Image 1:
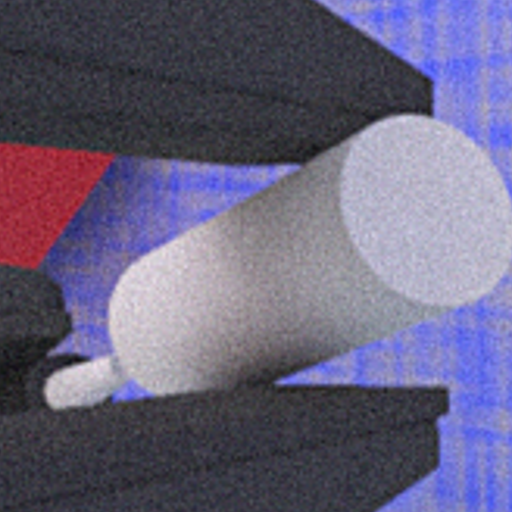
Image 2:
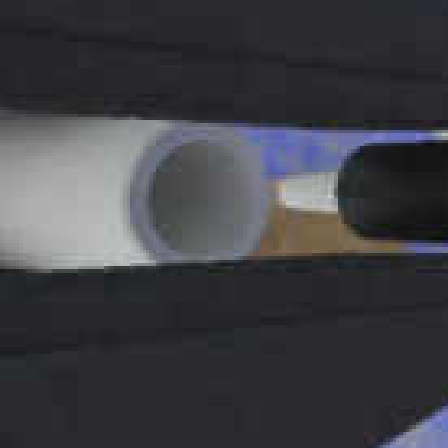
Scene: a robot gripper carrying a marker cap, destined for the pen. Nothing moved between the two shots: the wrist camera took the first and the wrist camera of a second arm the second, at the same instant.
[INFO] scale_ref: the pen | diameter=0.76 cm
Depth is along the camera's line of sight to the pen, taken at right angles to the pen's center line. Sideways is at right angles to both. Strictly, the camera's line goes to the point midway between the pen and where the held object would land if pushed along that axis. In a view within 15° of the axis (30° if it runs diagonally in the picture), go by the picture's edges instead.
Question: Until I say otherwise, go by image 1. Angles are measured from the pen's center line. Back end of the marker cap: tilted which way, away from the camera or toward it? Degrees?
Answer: Toward the camera, 5°
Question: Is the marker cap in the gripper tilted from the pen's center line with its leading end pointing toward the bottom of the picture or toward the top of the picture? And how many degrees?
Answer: 0°
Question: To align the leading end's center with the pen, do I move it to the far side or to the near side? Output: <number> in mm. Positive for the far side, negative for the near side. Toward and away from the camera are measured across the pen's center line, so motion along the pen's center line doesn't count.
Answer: -0.4
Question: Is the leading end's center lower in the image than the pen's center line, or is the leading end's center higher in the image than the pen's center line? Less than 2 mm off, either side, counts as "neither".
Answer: neither
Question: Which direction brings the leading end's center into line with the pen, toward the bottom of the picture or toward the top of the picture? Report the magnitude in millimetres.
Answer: down, 0.4 mm
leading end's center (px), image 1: (194,326)
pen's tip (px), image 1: (124,366)
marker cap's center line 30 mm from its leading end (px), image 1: (424,213)
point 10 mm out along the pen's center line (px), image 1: (194,332)
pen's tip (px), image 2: (292,192)
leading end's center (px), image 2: (202,198)
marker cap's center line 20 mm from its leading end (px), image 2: (13,190)
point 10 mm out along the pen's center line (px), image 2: (198,192)
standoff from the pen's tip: 9.8 mm
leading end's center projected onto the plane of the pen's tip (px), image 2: (294,199)
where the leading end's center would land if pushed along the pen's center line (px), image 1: (125,360)
